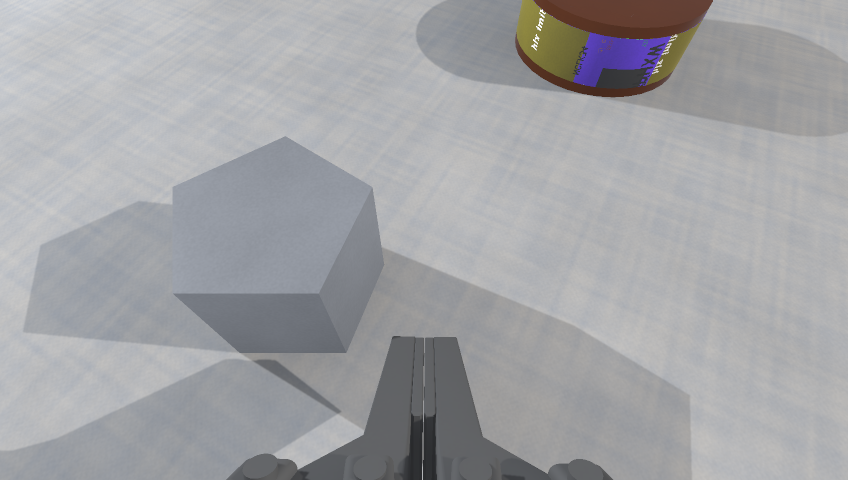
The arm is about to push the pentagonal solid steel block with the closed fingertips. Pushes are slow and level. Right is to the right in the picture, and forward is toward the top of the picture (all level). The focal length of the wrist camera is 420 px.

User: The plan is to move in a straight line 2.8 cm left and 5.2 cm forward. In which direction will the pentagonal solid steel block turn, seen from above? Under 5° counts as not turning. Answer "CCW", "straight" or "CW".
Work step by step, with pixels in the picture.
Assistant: The push goes from [424, 372] to [335, 205].
In the picture, it goes mostly up.
The center of mass is at [287, 255]. Projected to the push's height, it's at [282, 245].
The push's line passes right of the center of mass.
Pushing up, right of the center of mass, turns it counterclockwise.
Answer: CCW

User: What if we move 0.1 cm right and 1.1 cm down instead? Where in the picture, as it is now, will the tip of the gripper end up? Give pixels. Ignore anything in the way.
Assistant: [427, 382]

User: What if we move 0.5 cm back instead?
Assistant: [424, 392]

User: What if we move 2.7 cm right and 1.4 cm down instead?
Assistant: [521, 386]

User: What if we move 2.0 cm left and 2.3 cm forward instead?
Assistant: [353, 289]

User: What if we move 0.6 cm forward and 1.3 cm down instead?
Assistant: [423, 362]

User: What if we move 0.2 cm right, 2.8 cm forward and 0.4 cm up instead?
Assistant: [431, 268]

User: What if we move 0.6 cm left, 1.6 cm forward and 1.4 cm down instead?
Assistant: [403, 332]
